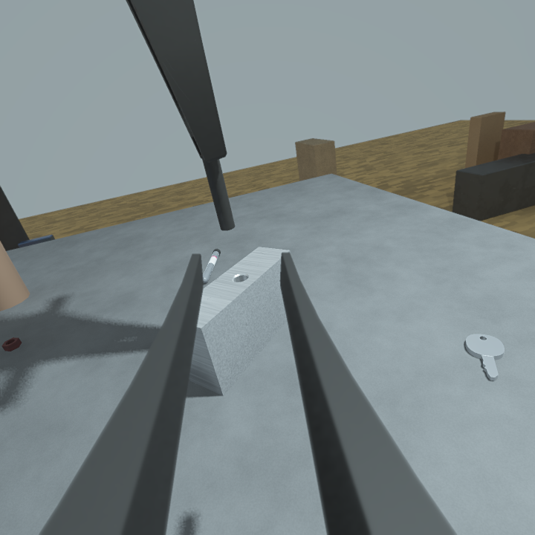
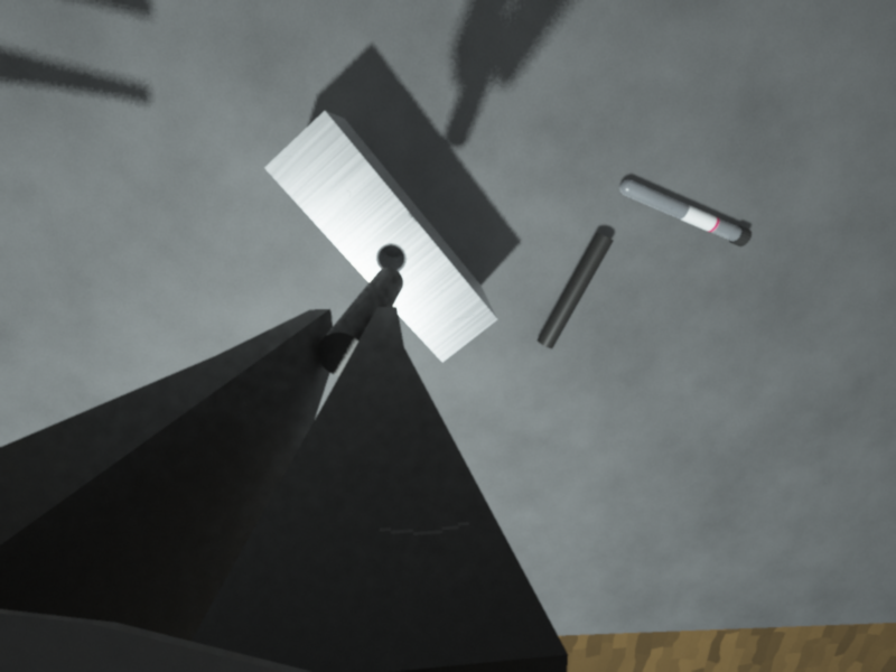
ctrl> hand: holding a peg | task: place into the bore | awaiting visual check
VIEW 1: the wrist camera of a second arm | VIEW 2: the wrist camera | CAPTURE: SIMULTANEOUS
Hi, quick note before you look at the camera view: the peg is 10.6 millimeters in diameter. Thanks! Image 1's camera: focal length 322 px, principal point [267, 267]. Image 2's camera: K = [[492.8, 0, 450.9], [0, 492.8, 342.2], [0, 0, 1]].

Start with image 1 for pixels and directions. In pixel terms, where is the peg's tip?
[227, 227]
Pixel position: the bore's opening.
[240, 277]
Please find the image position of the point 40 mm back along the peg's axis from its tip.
[213, 171]
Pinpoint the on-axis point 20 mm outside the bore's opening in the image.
[234, 254]
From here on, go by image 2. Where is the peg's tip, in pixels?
[388, 282]
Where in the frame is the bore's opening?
[391, 258]
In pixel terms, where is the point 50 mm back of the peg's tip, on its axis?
[359, 326]
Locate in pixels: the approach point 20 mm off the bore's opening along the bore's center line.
[389, 269]
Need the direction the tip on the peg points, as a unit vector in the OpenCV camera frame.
[0.04, -0.35, 0.94]
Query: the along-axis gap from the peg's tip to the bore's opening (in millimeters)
41.2 mm
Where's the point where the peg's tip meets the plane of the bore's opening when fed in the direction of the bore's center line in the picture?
[393, 257]
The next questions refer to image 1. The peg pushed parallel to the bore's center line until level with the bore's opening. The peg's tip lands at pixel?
[239, 277]
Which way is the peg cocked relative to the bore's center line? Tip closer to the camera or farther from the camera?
Farther
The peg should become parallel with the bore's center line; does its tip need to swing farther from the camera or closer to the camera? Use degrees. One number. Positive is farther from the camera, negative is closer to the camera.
-6
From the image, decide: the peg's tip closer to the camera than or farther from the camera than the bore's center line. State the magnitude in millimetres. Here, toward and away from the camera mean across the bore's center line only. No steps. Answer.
Farther, 0.8 mm
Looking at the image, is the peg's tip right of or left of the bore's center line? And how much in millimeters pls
Left, 0.5 mm
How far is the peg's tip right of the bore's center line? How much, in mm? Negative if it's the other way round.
-0.5
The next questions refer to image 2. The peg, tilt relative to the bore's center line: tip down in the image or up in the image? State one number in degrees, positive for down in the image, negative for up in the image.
1
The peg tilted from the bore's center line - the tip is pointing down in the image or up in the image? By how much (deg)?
Down, 1°
